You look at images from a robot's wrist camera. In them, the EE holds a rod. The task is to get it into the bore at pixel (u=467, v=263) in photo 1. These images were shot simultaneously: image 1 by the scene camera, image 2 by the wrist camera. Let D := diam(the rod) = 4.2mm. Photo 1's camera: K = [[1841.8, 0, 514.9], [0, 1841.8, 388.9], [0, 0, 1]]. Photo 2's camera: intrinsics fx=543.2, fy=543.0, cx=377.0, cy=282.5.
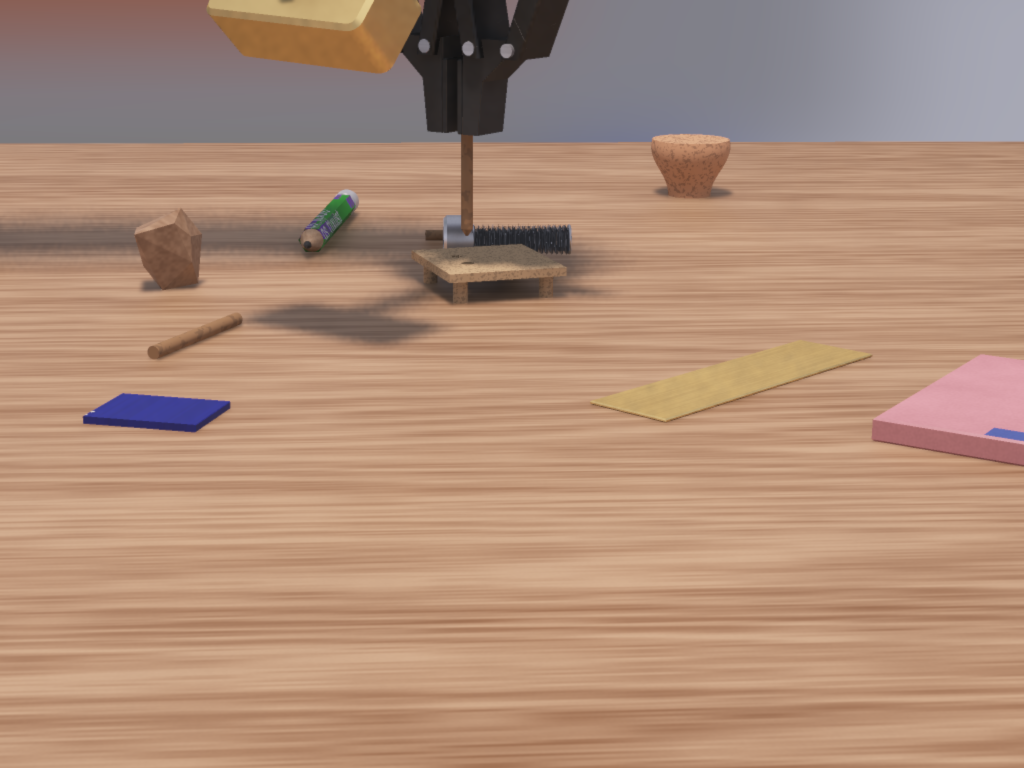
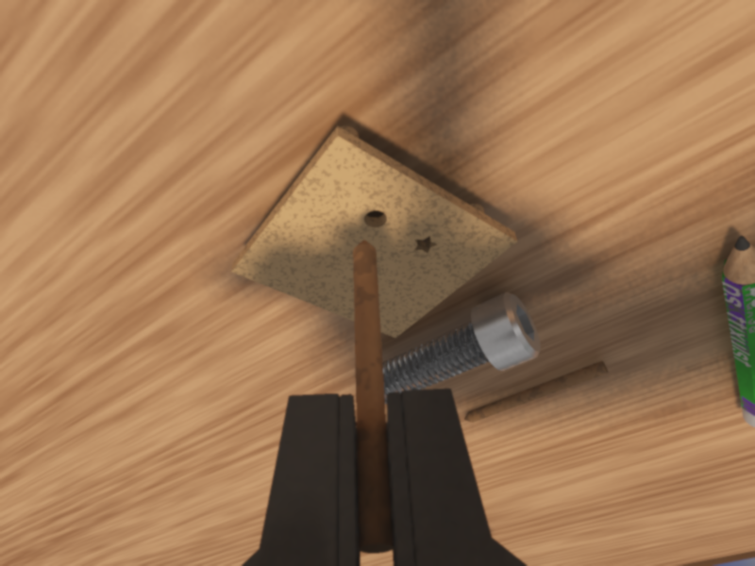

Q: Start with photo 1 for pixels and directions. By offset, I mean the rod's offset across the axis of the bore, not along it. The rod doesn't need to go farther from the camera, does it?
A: Yes, it does.
